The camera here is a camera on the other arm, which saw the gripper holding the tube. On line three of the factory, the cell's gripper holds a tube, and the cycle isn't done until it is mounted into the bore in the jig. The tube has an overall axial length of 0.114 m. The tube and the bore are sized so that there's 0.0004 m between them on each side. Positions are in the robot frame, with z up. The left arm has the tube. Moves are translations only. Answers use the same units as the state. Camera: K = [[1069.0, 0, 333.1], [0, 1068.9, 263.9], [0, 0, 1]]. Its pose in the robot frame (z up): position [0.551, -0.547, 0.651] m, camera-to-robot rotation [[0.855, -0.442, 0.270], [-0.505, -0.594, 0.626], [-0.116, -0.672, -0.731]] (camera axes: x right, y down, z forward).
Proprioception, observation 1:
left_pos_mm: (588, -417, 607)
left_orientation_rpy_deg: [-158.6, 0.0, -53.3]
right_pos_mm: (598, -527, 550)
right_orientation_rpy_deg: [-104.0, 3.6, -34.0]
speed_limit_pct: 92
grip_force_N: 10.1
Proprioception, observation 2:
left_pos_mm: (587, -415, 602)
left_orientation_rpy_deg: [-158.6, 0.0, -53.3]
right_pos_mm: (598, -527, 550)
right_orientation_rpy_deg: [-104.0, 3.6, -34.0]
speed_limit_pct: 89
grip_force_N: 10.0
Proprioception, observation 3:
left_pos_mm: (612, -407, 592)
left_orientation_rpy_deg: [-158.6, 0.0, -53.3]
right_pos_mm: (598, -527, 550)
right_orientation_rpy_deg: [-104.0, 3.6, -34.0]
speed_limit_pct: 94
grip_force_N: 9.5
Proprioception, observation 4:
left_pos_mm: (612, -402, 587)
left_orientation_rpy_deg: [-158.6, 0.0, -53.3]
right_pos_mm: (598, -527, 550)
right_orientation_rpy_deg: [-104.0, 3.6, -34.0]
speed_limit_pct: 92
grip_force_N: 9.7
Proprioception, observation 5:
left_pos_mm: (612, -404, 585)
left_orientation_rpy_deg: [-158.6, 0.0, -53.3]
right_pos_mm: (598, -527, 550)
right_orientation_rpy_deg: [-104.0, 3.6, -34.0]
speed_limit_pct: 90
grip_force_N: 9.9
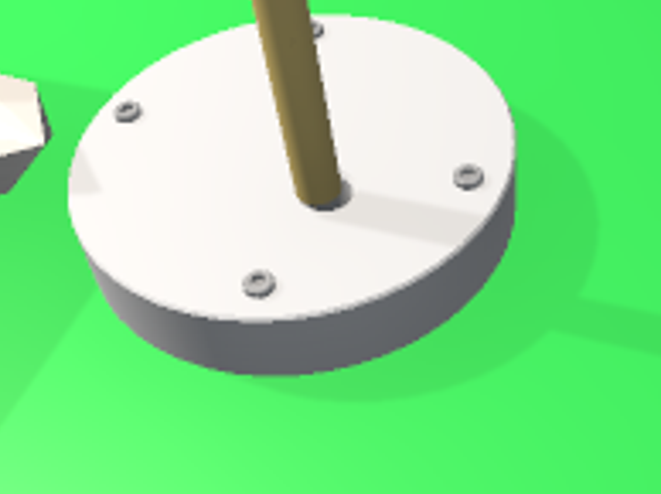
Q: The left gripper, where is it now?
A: (612, -404, 585)
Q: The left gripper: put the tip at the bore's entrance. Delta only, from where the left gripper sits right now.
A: (3, 2, -3)
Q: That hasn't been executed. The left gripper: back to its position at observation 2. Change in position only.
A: (-25, -11, 17)
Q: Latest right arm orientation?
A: [-104.0, 3.6, -34.0]
